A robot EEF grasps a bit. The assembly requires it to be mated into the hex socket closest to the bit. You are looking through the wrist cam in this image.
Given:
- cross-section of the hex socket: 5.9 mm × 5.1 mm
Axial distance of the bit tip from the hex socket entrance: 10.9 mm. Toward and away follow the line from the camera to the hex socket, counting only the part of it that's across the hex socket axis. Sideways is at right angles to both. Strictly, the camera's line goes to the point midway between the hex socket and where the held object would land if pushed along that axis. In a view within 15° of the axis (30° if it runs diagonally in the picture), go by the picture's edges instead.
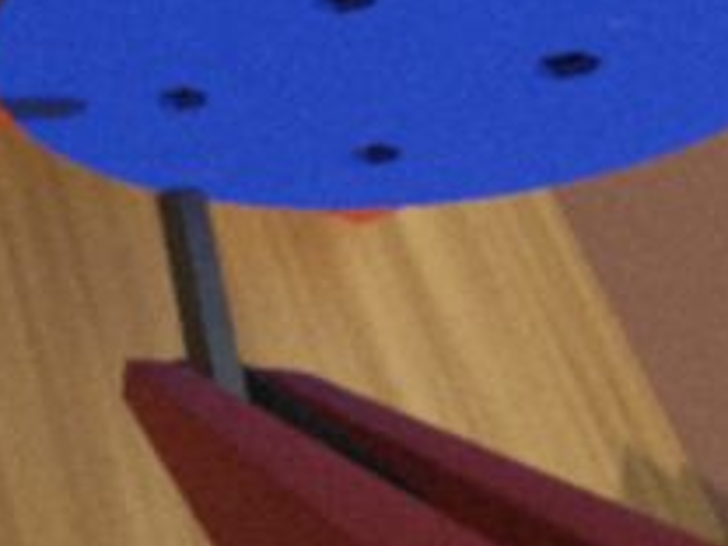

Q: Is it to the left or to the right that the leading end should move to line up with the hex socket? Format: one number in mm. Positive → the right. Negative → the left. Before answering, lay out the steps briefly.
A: Leading end at (180, 194), hex socket at (182, 100)
Gap along the axis ≈ 10.9 mm
Pushed straight in, it lands at (171, 105)
Its miss has a component of 11.4 px to the left
Scale that way ≈ 9.57 px/mm
Offset = 11.4 / 9.57 = 1.2 mm
Final answer: 1.2
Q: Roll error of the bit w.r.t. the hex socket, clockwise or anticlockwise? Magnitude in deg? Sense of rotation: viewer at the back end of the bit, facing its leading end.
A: Hard to tell from this view: somewhere between 3° anticlockwise and 32° anticlockwise. A closer look or another angle would help.
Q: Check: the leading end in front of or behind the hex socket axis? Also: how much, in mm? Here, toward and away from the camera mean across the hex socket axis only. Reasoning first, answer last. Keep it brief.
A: Leading end at (180, 194), hex socket at (182, 100)
Gap along the axis ≈ 10.9 mm
Pushed straight in, it lands at (171, 105)
Its miss has a component of 5.1 px away from the viewer
Scale that way ≈ 4.11 px/mm
Offset = 5.1 / 4.11 = 1.2 mm
Final answer: behind, 1.2 mm
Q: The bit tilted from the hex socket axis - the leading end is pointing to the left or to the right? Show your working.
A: Leading end at (180, 194)
10 mm back along its center line: (198, 285)
If it were straight, that would be at (190, 284)
The difference has a component of 8.2 px to the right
At about 10.47 px/mm, that's 8.2 / 10.47 = 0.8 mm
Its back end leans asin(0.8 / 10) = 5° that way, so its leading end points to the left
Final answer: left
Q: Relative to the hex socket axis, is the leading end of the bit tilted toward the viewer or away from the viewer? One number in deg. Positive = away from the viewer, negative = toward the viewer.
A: -3
